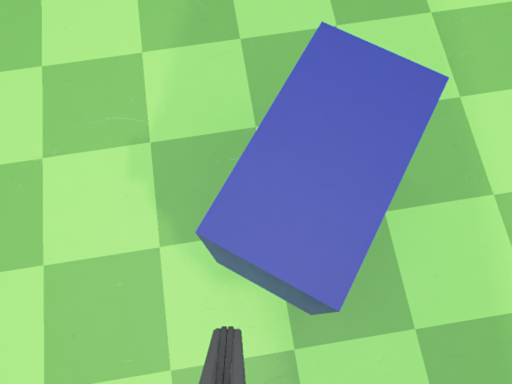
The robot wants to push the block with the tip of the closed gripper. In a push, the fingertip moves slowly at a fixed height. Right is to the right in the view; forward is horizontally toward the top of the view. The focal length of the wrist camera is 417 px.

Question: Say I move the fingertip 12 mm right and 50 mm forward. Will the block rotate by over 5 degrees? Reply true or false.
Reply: true
